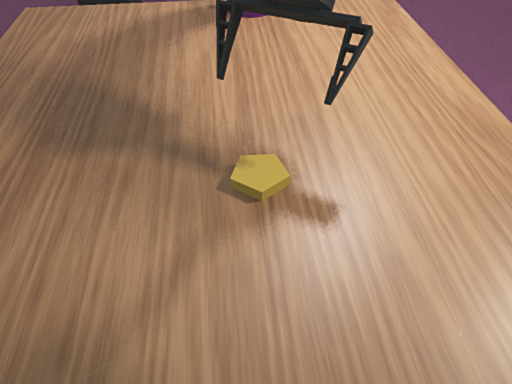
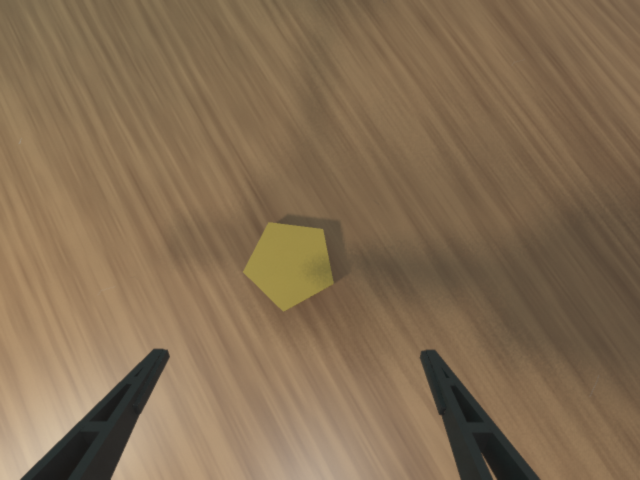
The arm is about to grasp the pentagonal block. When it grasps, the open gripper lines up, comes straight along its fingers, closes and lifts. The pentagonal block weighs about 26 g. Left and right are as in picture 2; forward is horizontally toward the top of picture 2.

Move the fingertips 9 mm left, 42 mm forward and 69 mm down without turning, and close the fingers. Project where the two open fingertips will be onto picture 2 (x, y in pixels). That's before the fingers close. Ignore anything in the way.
(208, 269) and (370, 270)

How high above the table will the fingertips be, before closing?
7 mm

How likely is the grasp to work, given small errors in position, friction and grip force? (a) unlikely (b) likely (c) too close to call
b

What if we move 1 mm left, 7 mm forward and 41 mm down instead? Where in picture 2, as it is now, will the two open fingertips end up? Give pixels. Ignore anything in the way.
(201, 327) and (393, 328)

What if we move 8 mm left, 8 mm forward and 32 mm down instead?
(183, 326) and (385, 327)

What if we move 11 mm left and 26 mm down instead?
(172, 343) and (383, 344)

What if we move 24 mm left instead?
(113, 353) and (364, 354)

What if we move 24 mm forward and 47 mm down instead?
(209, 296) and (392, 297)

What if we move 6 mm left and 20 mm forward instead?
(159, 304) and (403, 305)

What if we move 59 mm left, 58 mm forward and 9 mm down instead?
(68, 225) and (289, 227)

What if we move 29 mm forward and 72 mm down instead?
(222, 289) and (383, 289)
